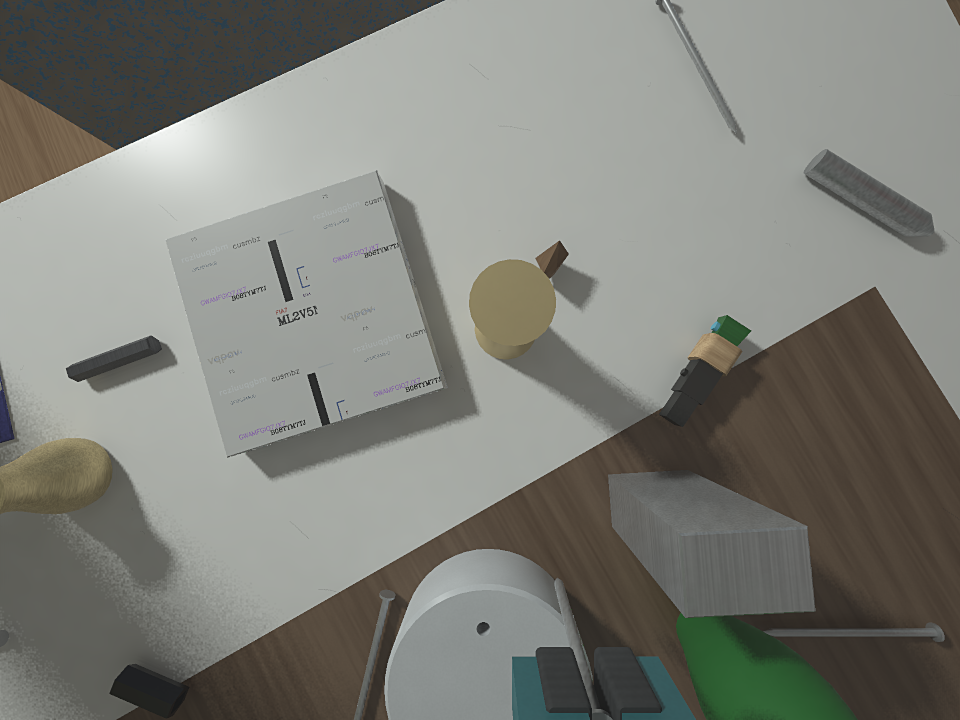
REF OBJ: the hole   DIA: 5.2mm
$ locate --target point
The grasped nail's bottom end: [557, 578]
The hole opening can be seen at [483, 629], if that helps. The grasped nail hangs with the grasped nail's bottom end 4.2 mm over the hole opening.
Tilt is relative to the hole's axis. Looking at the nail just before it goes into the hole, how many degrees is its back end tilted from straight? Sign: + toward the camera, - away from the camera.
+3.2°
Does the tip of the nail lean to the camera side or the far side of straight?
It leans to the far side, by 3.2°.
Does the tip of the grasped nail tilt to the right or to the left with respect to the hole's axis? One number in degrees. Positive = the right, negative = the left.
1.7
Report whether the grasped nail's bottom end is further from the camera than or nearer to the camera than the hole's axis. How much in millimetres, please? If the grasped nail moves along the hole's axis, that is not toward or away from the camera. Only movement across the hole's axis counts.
nearer, 17.6 mm
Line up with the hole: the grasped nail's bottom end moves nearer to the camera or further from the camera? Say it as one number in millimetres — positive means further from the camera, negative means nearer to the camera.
17.6
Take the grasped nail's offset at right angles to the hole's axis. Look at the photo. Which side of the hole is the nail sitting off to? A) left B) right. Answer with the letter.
B
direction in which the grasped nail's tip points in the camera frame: [0.07, 0.09, 0.99]
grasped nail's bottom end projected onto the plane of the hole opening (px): [555, 573]
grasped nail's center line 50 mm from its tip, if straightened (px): [586, 670]
